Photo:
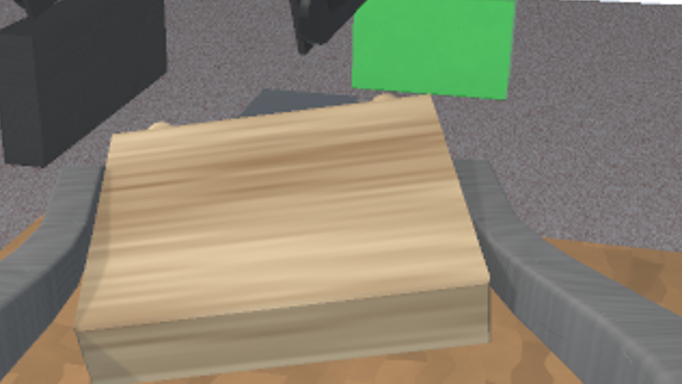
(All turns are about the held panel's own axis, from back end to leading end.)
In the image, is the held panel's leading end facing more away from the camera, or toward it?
Away
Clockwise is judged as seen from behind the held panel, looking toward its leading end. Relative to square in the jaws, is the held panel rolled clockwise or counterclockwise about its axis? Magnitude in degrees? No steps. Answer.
Counterclockwise, 7°
